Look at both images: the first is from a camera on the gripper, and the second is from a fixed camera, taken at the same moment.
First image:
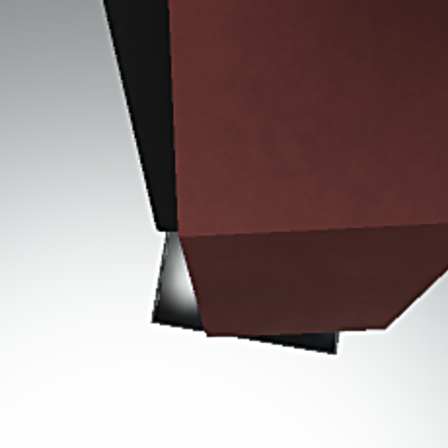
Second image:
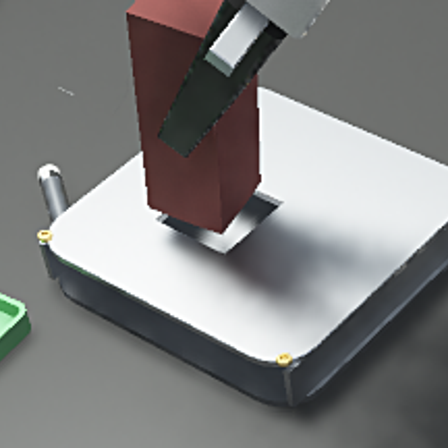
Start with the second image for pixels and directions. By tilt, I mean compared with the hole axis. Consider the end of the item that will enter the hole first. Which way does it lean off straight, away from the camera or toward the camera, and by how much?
Away from the camera, 5°
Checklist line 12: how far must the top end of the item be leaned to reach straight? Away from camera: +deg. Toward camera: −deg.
5°
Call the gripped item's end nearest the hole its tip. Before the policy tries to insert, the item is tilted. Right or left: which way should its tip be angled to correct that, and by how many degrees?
Right, 5 degrees
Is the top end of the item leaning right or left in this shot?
Right.
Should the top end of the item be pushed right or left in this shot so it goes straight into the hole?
Left.
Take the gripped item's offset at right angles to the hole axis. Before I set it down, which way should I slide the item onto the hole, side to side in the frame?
Right
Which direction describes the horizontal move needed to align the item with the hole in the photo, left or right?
Right
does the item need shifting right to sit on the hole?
yes
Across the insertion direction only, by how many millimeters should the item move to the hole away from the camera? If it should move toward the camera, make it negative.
+4.5 mm
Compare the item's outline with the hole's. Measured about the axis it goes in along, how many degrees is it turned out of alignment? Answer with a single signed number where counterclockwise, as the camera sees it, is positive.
+13 degrees
